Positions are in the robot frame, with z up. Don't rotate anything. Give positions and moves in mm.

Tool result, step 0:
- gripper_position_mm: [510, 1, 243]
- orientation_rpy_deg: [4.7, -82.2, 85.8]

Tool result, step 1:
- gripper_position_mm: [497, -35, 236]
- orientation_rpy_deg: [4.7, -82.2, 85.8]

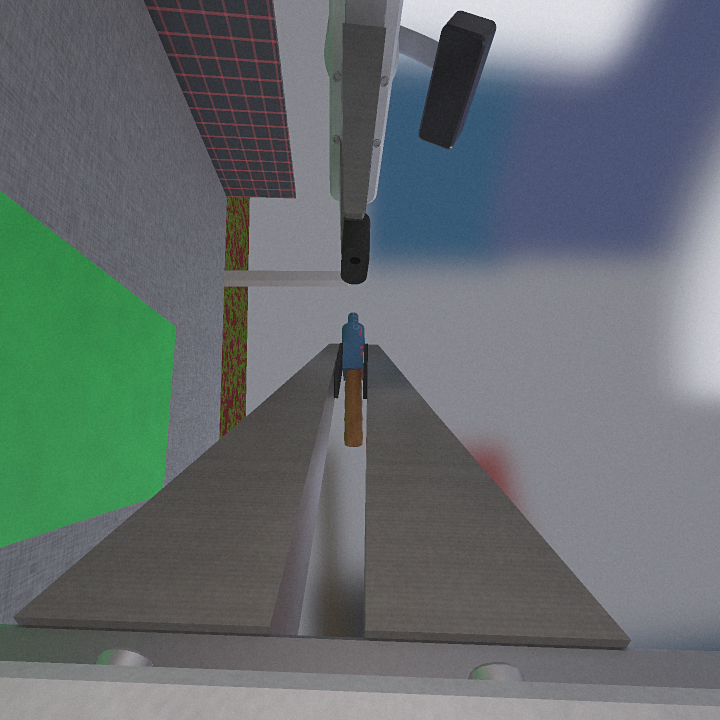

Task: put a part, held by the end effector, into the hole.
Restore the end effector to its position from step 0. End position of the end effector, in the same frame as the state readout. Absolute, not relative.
[510, 1, 243]
